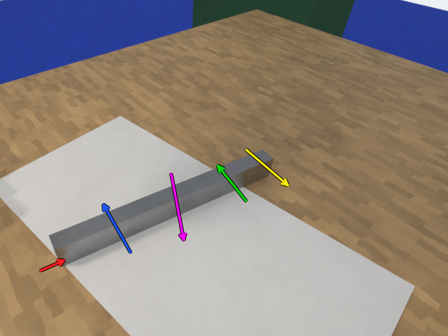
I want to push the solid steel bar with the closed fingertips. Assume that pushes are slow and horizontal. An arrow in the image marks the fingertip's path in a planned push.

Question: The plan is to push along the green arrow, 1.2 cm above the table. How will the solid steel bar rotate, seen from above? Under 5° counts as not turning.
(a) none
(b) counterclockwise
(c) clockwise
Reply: b
